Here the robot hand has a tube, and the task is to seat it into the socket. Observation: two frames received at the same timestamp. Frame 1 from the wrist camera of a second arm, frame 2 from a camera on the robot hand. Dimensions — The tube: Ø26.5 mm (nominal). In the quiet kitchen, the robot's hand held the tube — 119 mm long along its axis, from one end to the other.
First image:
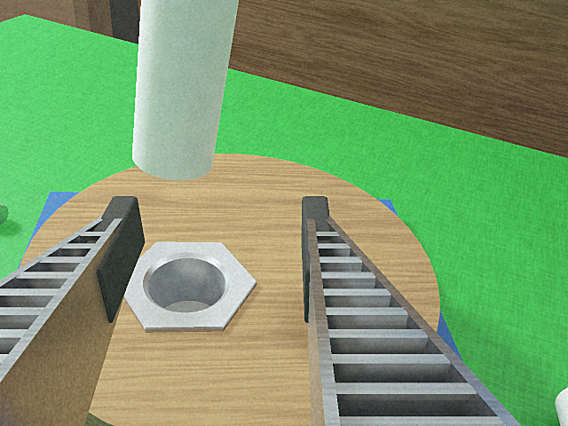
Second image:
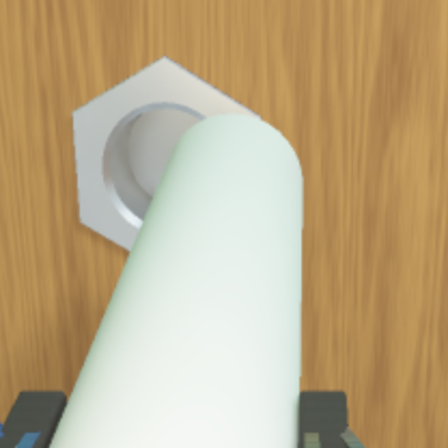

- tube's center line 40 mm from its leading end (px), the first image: (185, 41)
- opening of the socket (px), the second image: (167, 171)
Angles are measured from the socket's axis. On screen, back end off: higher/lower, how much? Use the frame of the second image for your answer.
Lower, 7°
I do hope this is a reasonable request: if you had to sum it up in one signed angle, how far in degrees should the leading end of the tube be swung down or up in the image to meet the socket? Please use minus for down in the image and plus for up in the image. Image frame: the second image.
-7°
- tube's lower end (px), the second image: (234, 183)
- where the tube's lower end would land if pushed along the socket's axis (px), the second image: (248, 151)
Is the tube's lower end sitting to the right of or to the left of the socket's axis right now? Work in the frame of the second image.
right
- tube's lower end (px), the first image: (172, 158)
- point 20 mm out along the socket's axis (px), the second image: (154, 188)
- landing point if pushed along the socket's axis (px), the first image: (175, 246)
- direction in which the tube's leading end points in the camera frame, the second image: [0.00, -0.53, 0.85]
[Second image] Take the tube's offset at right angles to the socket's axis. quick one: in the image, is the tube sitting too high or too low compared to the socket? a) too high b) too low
a
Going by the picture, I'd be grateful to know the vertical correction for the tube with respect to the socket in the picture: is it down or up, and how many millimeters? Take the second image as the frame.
Down, 5 mm
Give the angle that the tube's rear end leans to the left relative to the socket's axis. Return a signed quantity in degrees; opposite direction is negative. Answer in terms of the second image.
-1
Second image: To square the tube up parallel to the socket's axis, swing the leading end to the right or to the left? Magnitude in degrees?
right, 1°
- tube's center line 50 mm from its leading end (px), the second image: (213, 287)
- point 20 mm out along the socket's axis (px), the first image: (186, 237)
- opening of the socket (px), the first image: (187, 280)
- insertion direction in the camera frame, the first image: [-0.10, 0.78, 0.61]
